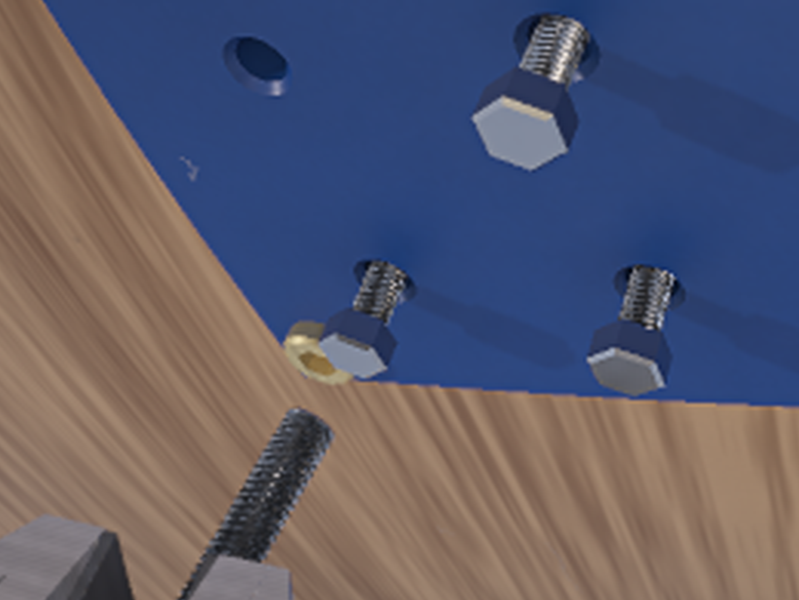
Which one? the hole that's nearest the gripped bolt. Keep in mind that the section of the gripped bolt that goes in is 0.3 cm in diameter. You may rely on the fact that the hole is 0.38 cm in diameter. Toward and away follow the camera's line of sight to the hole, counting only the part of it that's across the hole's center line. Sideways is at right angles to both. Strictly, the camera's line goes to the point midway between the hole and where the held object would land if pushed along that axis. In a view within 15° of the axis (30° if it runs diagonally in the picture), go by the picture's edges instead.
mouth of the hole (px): [257, 66]
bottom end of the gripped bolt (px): [311, 423]
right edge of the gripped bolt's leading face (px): [335, 439]
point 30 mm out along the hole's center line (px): [26, 471]
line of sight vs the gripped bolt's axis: 69°
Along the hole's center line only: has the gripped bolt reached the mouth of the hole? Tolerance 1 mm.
no
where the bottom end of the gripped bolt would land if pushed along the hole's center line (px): [441, 136]
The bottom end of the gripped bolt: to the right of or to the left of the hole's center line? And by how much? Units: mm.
right, 12.4 mm
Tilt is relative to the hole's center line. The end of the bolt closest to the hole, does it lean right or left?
It leans right.
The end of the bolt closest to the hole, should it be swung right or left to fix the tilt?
It should be swung left.
